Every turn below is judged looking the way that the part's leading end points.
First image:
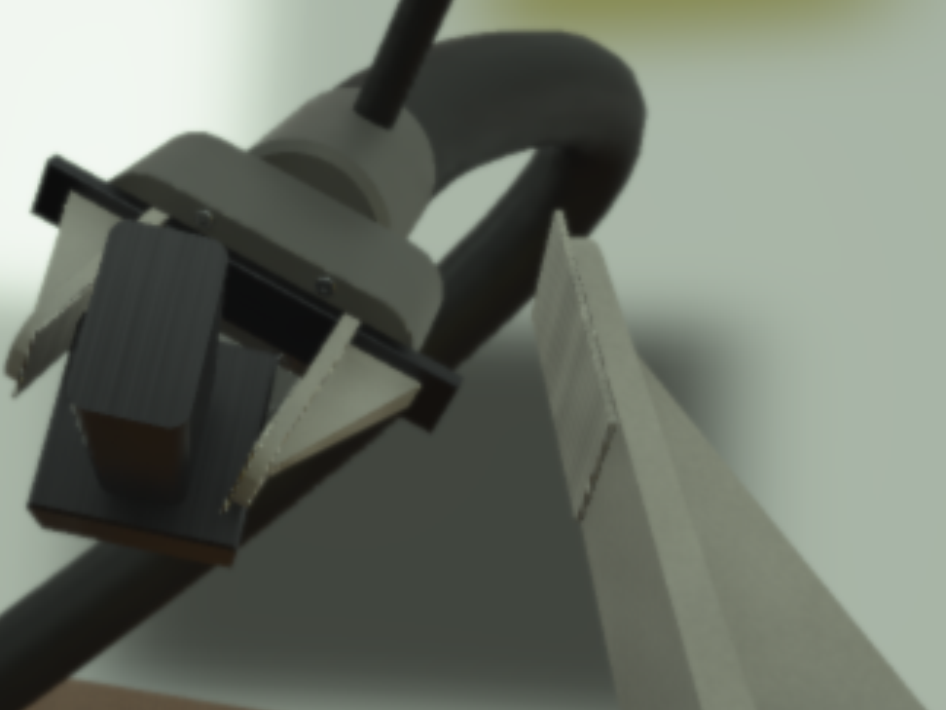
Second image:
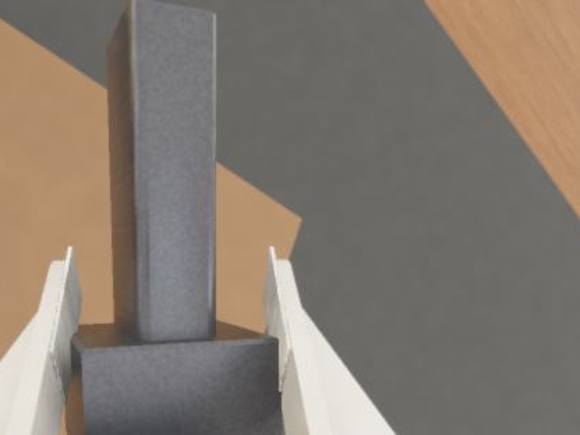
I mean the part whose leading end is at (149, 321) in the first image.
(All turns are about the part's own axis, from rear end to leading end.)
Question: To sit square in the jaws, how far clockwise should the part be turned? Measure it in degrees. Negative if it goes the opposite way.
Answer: -17
